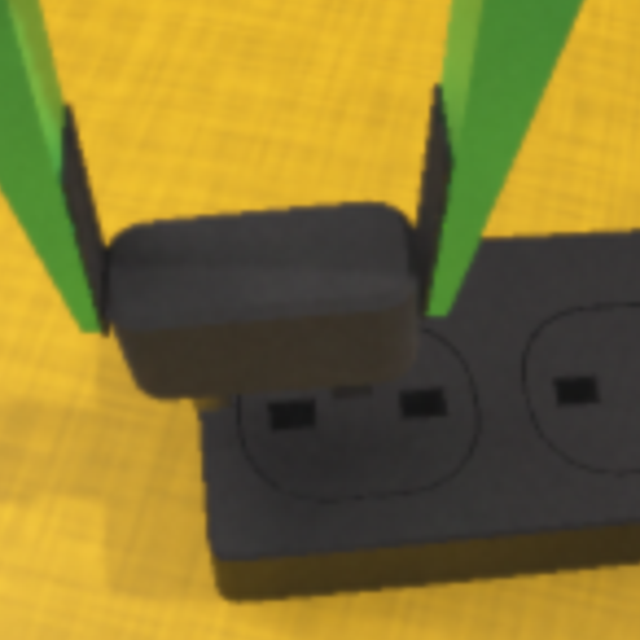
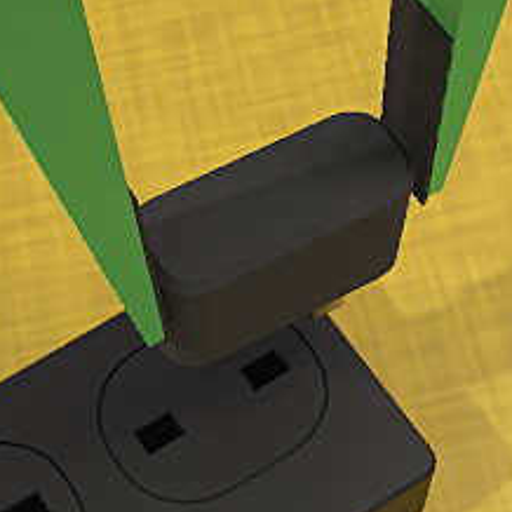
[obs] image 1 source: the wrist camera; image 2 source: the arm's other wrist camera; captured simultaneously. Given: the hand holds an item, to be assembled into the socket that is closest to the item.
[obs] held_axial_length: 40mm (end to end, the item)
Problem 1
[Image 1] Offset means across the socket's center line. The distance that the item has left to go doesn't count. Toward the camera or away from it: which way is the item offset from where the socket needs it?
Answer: Toward
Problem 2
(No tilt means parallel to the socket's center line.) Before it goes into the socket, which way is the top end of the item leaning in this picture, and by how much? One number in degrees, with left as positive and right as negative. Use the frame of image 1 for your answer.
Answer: 4°
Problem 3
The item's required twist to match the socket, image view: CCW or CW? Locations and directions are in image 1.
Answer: CCW
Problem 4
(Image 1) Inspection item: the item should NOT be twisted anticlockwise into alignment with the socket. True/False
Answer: False
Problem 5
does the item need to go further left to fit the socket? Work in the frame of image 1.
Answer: no
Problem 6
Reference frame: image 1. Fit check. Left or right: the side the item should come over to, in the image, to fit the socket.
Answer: Right
